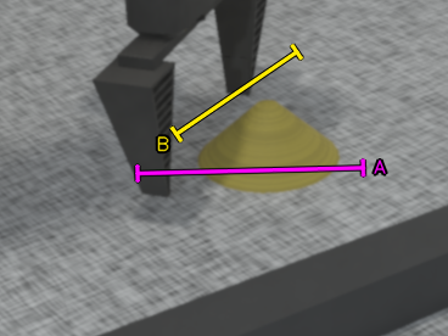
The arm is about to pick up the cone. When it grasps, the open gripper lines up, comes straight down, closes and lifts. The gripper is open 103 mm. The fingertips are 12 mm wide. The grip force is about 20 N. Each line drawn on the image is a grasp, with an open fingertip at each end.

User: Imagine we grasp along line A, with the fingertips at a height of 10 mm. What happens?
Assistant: The fingers miss it, and close on air.
